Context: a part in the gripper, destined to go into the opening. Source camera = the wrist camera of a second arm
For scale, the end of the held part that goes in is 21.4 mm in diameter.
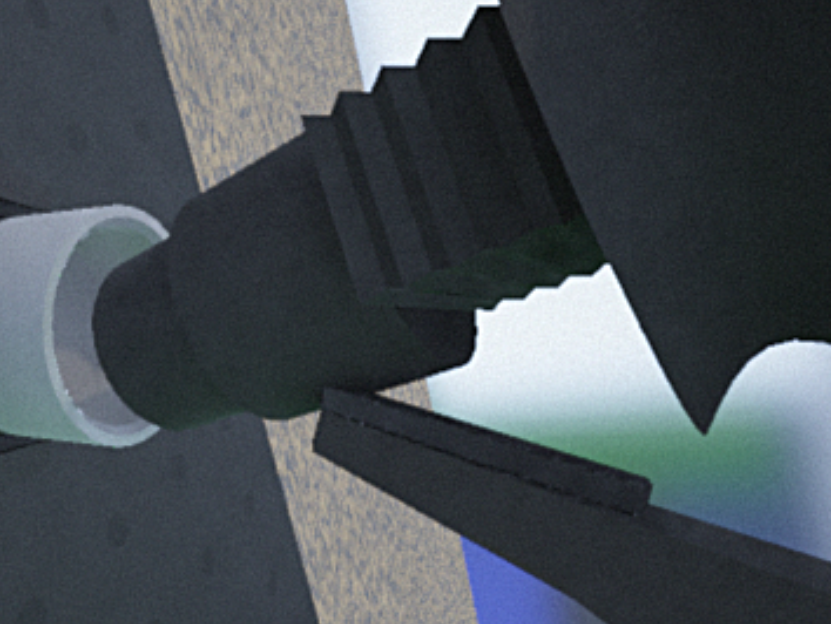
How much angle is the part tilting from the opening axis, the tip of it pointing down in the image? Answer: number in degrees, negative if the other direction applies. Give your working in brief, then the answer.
Tip at [159, 345]
50 mm back along its center line: [613, 144]
If it were straight, that would be at [657, 354]
The difference has a component of 203.5 px up in the image
At about 12.58 px/mm, that's 203.5 / 12.58 = 16.2 mm
Its rear end leans asin(16.2 / 50) = 19° that way, so its tip points down in the image
So: 19

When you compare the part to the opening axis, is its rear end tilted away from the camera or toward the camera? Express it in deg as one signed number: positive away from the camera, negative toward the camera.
-7

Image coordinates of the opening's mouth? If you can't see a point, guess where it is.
[131, 326]

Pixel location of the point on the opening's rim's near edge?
[59, 323]

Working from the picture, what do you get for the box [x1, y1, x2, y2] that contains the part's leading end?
[92, 267, 215, 428]

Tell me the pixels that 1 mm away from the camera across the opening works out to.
5.2

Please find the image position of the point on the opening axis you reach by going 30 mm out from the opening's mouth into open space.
[372, 326]

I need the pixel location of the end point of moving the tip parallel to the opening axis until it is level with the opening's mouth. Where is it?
[134, 345]

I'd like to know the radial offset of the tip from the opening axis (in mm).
2.5 mm
